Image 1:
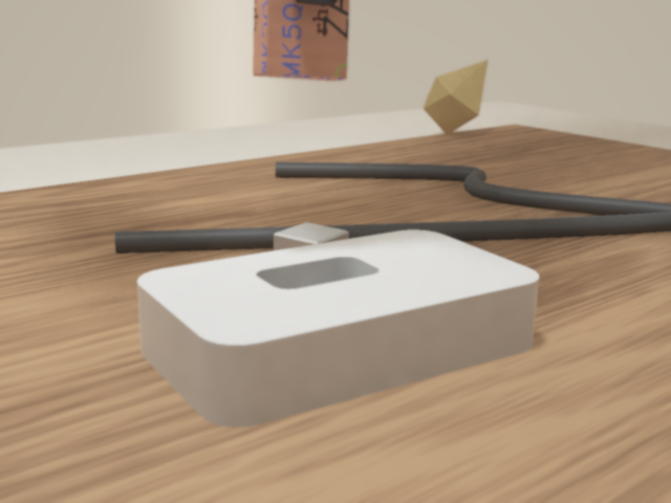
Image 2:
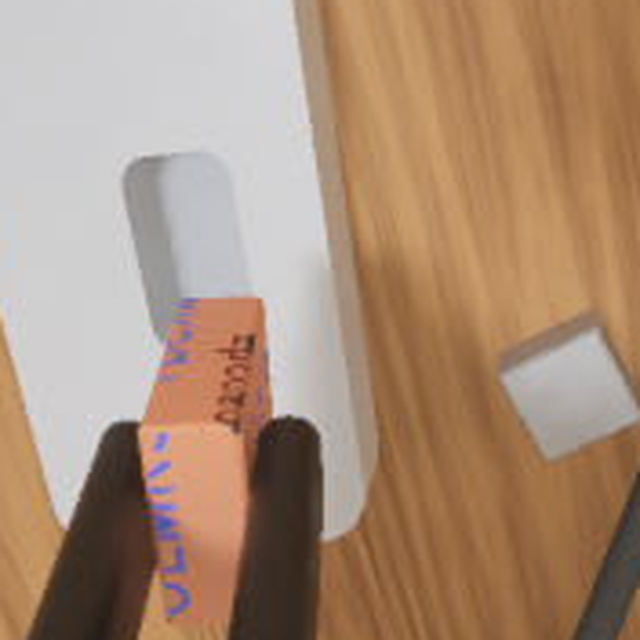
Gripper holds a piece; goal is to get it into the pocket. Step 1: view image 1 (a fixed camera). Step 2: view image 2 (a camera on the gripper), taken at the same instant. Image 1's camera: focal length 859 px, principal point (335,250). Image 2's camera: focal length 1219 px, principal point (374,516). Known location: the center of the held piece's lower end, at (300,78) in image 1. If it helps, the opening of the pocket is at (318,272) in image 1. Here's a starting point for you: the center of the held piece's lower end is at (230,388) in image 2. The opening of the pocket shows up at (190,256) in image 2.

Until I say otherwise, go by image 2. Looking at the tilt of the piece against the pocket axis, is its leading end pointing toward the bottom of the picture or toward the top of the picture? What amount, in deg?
up, 5°
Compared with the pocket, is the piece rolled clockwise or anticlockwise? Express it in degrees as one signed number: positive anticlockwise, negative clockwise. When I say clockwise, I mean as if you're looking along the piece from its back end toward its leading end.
-6
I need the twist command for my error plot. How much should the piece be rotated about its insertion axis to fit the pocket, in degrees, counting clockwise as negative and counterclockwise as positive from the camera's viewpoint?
6°
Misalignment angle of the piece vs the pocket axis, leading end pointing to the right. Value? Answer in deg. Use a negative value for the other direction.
-8
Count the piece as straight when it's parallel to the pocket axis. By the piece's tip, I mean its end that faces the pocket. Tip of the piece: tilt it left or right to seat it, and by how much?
Right by 8°
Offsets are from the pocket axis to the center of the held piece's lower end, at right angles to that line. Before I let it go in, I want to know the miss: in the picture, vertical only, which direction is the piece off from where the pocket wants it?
Down
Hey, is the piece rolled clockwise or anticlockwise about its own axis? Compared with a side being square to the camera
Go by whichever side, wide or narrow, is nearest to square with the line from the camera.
anticlockwise
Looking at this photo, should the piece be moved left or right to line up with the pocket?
It should be moved left.
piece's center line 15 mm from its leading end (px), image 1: (301,13)
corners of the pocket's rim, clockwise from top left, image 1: (249,271), (350,254), (386,272), (281,291)
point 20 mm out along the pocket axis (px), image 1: (319,188)
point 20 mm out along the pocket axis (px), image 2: (148,300)
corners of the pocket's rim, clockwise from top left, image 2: (115,159), (226,147), (261,346), (158,355)
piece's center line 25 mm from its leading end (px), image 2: (205,512)
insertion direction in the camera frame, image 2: [0.13, -0.47, 0.88]
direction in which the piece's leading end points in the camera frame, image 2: [-0.01, -0.54, 0.84]
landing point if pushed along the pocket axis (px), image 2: (304,271)
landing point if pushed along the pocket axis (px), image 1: (298,252)
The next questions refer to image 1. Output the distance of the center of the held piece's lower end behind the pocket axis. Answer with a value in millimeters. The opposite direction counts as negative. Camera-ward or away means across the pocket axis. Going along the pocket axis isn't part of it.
15.4
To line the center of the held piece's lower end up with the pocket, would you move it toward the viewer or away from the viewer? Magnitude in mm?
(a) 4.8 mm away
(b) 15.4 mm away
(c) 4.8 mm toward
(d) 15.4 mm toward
d
